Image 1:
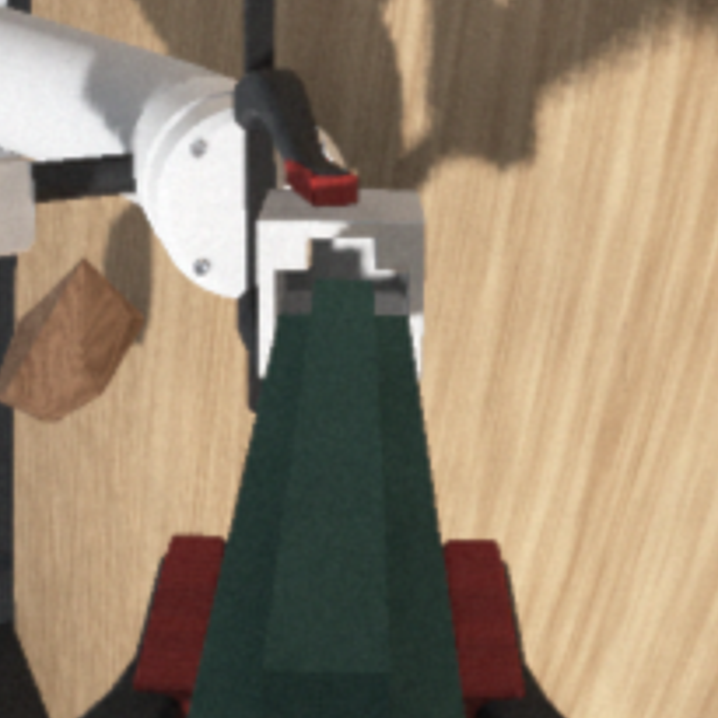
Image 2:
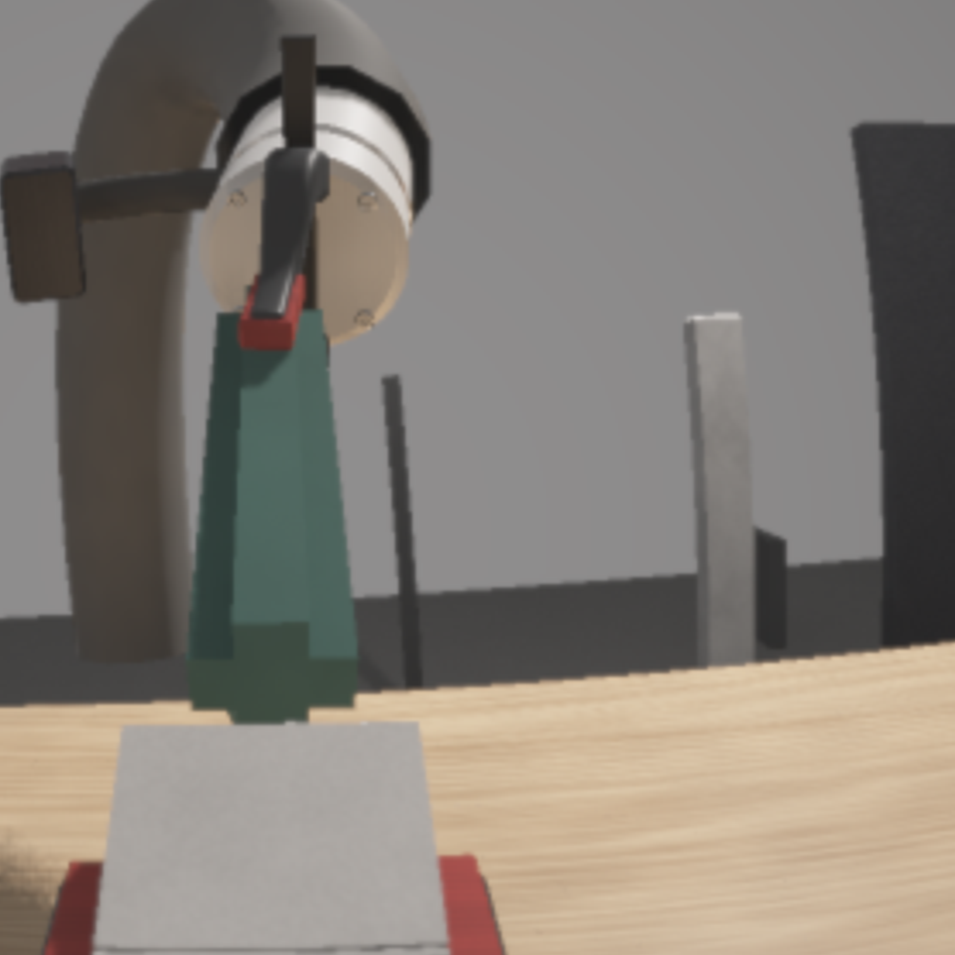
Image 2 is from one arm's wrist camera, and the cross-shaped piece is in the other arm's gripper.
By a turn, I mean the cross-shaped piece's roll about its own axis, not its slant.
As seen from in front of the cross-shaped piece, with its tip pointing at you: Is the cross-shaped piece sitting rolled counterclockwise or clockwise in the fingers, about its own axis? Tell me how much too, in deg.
0.0°

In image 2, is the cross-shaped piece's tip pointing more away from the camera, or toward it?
toward

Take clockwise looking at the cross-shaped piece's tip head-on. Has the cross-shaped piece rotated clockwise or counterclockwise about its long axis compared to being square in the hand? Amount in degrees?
0.0°
